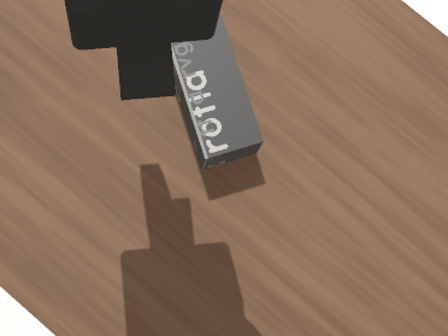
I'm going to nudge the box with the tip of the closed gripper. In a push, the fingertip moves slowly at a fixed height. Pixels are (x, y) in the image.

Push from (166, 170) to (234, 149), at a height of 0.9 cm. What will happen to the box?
It slides, and turns counterclockwise by about 30° (seen from above).
